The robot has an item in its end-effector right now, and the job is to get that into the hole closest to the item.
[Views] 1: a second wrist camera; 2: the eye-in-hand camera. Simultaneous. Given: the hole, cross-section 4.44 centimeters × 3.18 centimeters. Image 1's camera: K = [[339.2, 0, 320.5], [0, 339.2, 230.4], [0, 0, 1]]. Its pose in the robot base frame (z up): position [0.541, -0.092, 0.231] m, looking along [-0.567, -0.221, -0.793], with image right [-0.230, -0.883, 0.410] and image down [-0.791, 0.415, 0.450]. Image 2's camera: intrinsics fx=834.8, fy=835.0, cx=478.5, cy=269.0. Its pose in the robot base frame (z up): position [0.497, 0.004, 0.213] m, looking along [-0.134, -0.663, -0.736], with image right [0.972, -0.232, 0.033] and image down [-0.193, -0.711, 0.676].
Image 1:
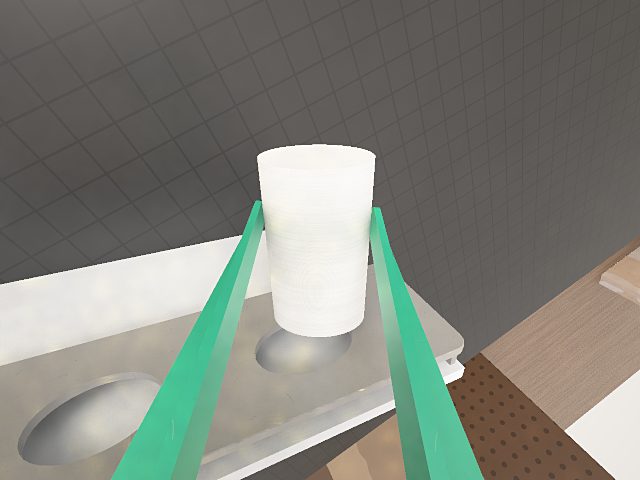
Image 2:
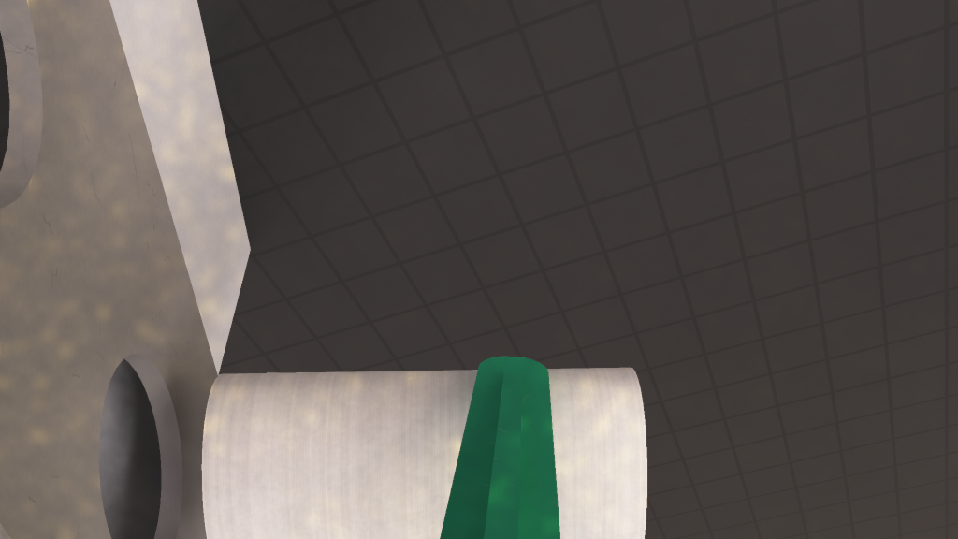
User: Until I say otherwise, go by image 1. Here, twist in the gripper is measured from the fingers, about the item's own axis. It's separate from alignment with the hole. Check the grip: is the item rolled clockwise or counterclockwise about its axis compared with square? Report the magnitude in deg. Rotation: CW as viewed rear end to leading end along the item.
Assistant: clockwise, 0.1°
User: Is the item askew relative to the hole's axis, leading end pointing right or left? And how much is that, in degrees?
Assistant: right, 0.8°
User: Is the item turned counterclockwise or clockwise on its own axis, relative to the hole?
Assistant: clockwise
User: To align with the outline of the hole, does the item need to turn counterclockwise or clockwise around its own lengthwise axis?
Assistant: counterclockwise
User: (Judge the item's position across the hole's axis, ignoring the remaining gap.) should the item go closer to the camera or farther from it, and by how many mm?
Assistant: closer to the camera, 5.4 mm
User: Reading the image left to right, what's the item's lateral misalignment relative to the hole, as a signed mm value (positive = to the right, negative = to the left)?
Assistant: +6.4 mm
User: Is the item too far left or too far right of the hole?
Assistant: right
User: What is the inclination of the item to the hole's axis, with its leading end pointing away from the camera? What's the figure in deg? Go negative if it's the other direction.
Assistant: 0.8
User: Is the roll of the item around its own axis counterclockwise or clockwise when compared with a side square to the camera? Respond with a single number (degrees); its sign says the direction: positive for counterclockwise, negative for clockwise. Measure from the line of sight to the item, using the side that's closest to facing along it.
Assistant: -2.1
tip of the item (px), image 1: (319, 313)
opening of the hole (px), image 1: (305, 341)
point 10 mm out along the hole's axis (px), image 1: (304, 325)
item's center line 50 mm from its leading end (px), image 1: (317, 212)
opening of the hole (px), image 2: (146, 468)
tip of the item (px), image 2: (226, 481)
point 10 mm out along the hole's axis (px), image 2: (207, 467)
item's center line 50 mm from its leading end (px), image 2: (511, 475)
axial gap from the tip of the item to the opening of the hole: 0.0113 m
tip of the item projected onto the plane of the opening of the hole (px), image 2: (161, 482)
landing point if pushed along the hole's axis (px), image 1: (319, 332)
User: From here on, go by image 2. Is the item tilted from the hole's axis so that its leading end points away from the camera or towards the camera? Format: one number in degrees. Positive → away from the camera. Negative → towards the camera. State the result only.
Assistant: 1.1
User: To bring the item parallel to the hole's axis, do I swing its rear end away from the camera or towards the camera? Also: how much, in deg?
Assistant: away, 1.1°
